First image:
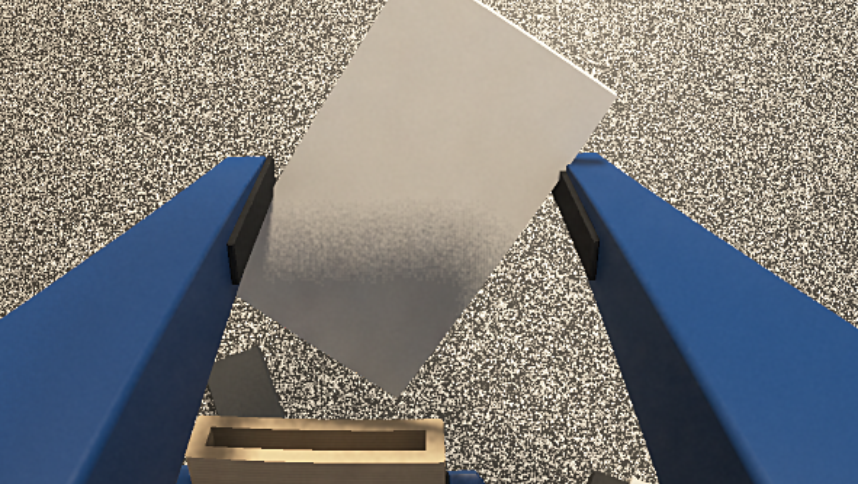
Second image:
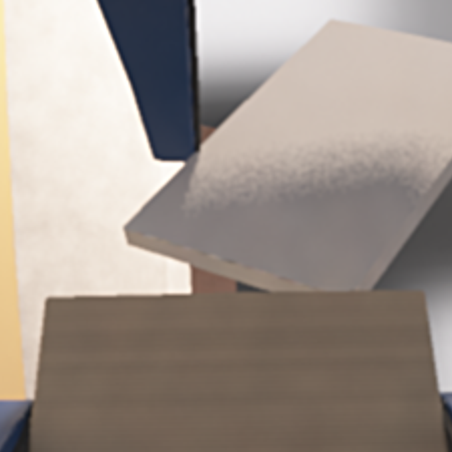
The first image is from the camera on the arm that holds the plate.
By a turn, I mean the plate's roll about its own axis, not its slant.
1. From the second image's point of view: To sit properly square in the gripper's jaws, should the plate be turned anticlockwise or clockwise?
Clockwise
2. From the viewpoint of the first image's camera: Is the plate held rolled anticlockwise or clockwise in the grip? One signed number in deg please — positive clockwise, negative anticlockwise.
9
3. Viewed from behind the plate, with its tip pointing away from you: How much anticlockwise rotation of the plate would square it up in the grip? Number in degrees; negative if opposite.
9
